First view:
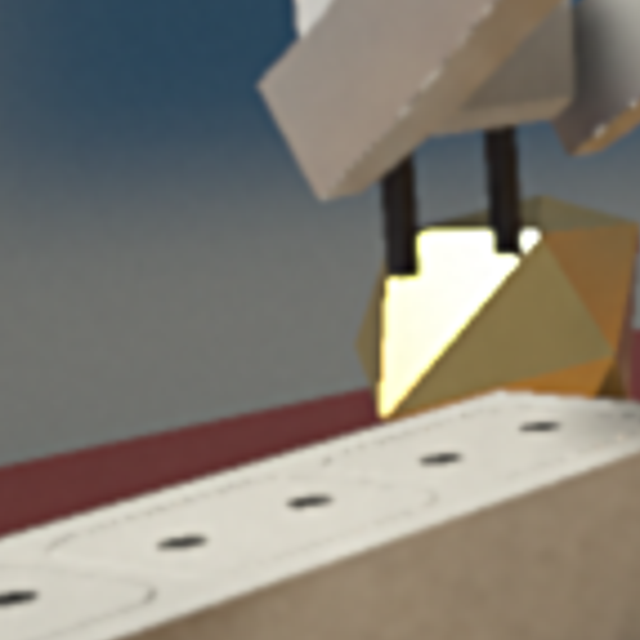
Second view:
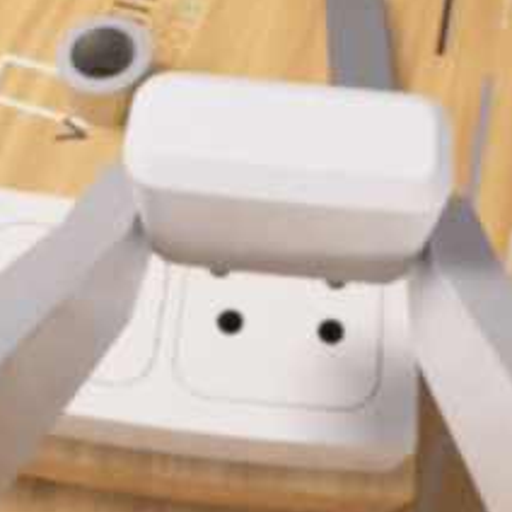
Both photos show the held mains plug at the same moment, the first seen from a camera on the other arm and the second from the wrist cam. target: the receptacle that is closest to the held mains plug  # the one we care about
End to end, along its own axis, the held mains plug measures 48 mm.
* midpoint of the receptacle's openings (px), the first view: (491, 442)
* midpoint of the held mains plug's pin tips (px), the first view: (457, 267)
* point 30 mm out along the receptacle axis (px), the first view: (468, 212)
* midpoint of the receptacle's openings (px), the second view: (280, 326)
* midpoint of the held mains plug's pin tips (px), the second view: (277, 273)
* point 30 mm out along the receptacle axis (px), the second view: (288, 266)
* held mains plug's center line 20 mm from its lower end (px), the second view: (282, 226)
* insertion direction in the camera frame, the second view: [-0.05, 0.61, 0.79]
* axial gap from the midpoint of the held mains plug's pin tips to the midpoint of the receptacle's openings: 23.3 mm
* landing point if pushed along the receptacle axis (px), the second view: (273, 319)
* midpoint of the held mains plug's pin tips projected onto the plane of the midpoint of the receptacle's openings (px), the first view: (476, 444)

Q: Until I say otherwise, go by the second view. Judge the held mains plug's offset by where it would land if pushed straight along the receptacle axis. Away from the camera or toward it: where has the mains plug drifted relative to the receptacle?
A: Away from it
